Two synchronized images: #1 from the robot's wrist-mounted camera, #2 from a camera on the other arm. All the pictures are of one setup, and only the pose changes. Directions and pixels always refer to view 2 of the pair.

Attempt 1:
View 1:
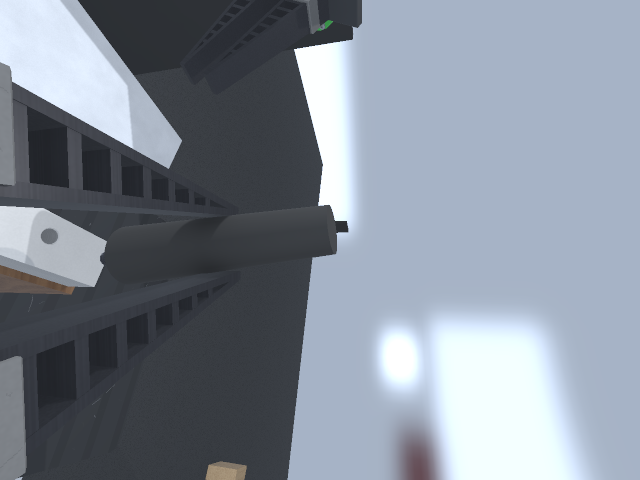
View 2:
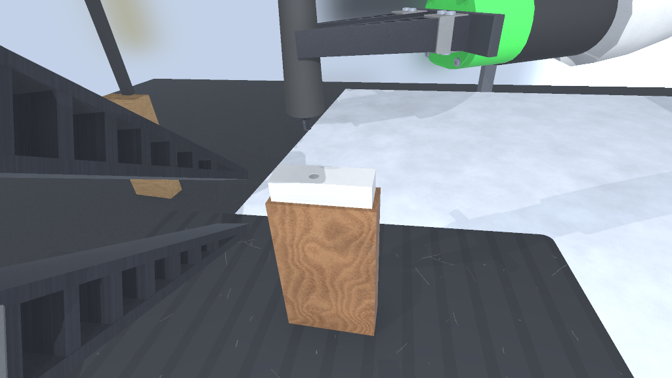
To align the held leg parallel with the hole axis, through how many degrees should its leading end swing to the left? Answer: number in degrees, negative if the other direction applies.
-1.2

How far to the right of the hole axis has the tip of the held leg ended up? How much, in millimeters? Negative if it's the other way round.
-1.5

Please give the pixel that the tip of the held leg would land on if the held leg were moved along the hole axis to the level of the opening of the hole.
[311, 169]

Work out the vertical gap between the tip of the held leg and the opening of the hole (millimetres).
30.0 mm

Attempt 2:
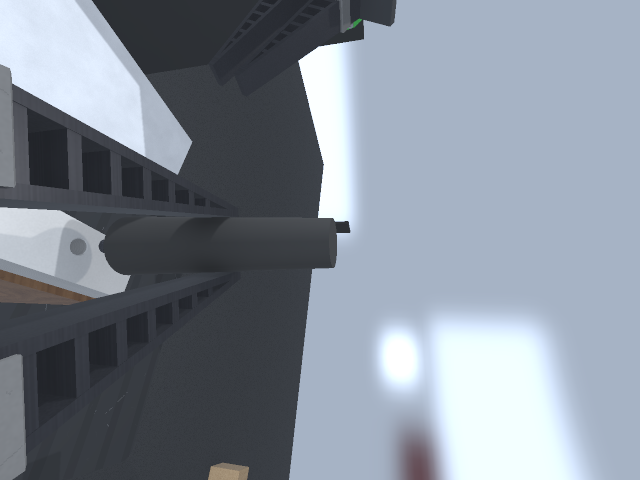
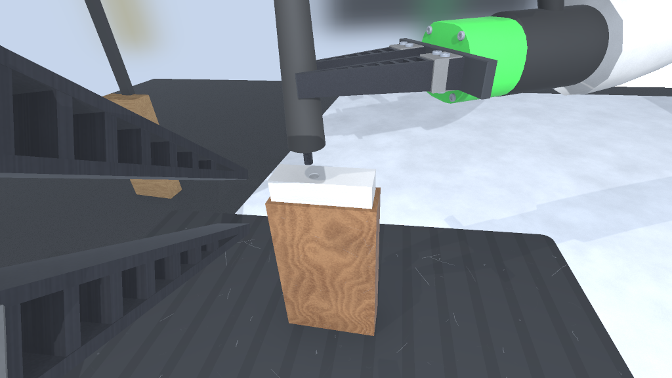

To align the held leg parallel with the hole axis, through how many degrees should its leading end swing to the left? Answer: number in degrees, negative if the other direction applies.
0.0

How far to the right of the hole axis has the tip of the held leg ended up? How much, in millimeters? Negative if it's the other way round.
-2.6

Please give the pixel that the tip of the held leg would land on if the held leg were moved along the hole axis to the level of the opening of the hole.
[310, 176]

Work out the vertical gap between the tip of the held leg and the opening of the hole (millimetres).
10.1 mm

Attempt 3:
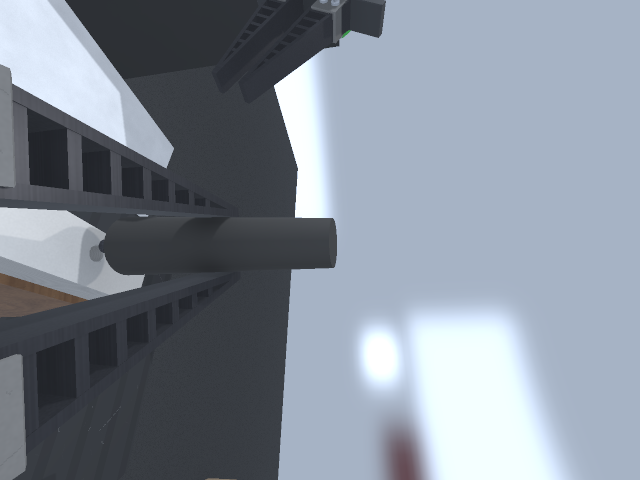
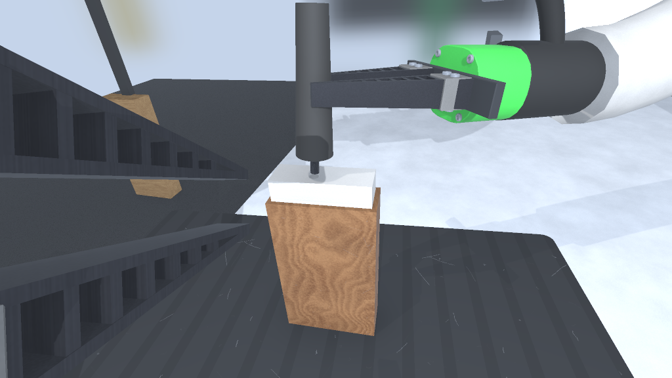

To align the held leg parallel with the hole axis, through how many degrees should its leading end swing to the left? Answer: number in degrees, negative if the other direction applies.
-4.1

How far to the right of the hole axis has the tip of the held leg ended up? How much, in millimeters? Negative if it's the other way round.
+0.8

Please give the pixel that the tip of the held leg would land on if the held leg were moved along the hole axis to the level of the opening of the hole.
[315, 177]

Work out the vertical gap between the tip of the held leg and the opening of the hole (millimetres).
3.9 mm
